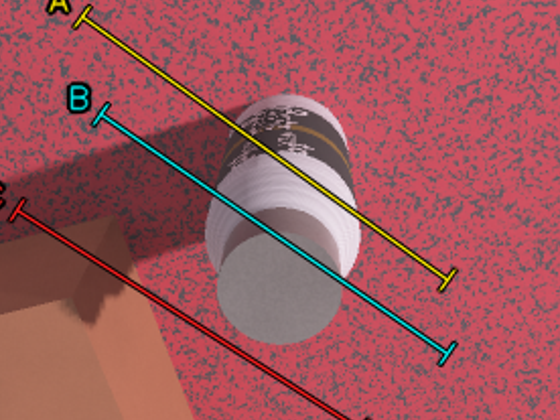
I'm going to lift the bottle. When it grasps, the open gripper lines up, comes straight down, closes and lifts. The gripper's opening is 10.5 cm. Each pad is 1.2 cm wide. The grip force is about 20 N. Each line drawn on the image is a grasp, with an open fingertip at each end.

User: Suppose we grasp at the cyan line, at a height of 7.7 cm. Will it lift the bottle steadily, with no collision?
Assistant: Yes
